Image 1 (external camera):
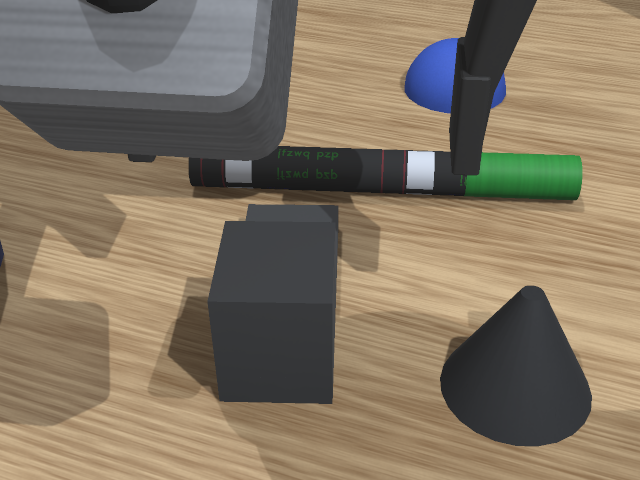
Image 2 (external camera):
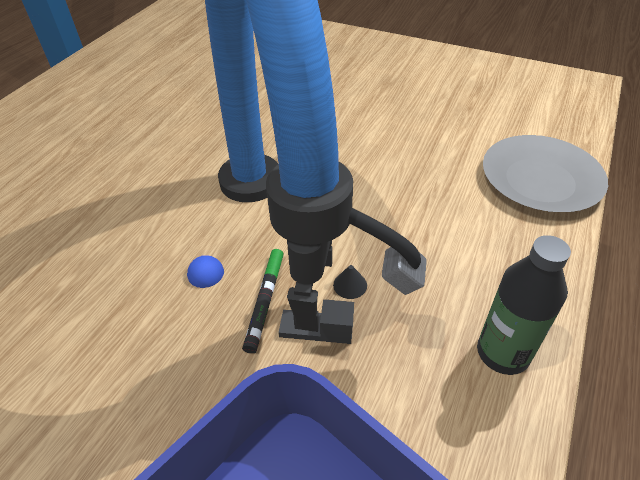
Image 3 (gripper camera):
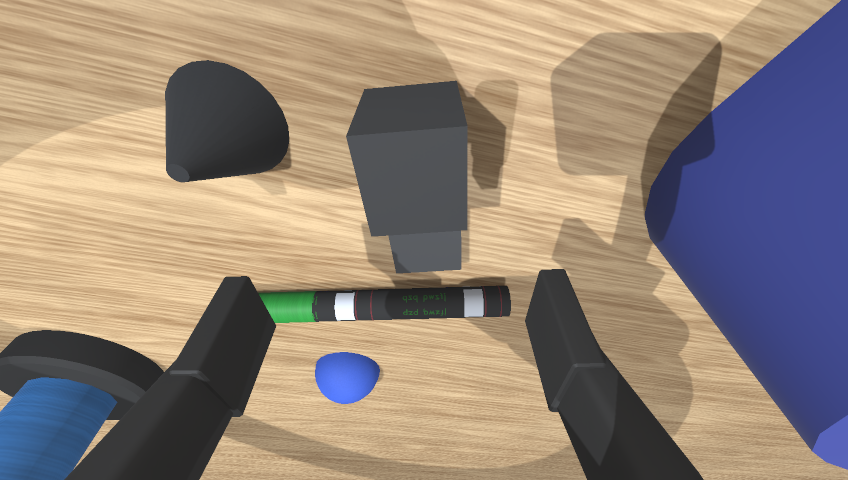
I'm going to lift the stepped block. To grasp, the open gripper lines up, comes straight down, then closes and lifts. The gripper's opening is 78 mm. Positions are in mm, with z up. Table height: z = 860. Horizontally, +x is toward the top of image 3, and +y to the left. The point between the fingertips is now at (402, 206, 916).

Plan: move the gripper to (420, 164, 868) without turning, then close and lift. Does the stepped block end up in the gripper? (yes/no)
no

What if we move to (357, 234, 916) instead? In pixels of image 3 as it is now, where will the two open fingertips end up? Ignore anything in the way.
(227, 375) and (431, 371)

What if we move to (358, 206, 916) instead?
(299, 373) and (505, 370)
